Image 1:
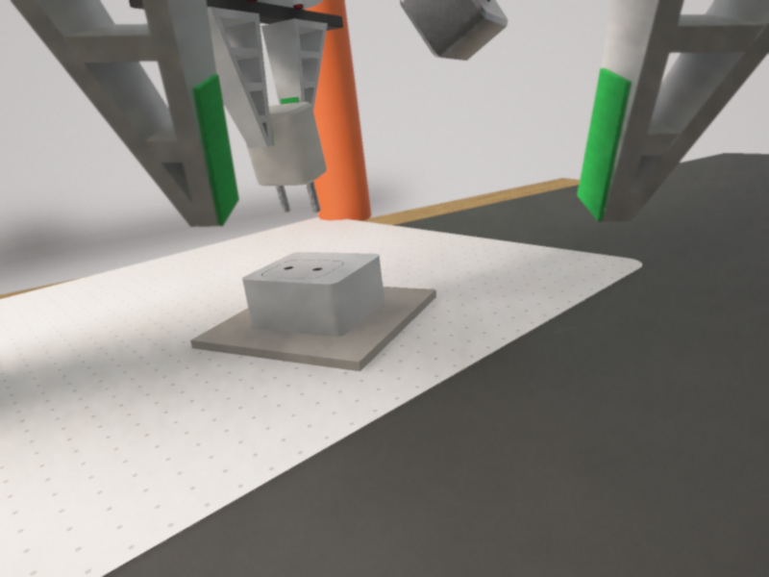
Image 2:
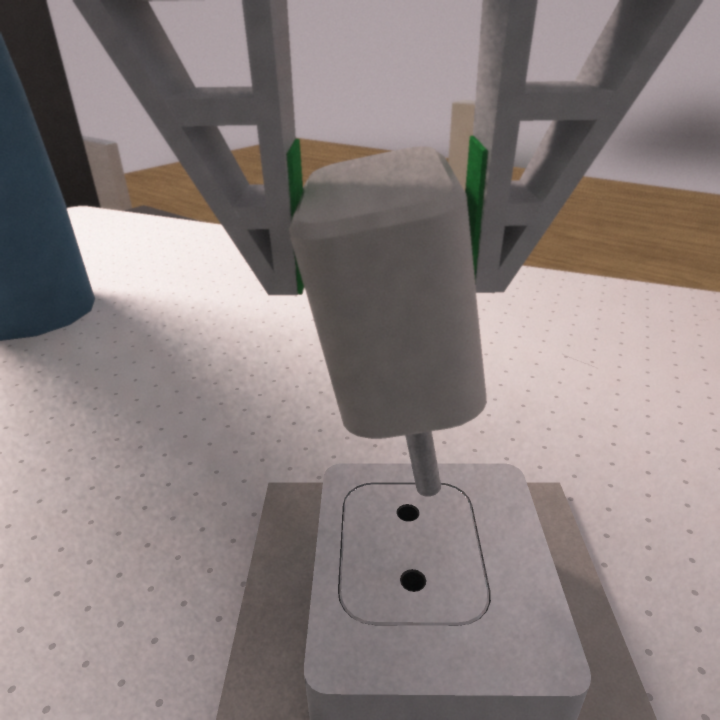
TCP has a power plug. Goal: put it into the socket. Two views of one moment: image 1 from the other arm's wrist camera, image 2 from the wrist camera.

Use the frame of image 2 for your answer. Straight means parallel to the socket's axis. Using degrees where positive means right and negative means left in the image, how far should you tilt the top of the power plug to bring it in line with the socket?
10.5°
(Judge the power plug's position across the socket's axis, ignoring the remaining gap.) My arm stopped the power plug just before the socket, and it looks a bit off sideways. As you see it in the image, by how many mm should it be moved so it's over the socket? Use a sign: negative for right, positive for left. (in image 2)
+1.8 mm
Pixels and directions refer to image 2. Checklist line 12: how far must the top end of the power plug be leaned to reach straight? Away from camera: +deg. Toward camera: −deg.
2.1°
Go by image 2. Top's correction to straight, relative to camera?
2.1° away from the camera.
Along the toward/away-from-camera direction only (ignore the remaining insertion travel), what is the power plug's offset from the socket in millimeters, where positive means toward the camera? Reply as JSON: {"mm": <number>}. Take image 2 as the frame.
{"mm": 4.2}
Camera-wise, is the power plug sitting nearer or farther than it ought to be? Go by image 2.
nearer
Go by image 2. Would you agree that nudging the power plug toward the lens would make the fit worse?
Yes
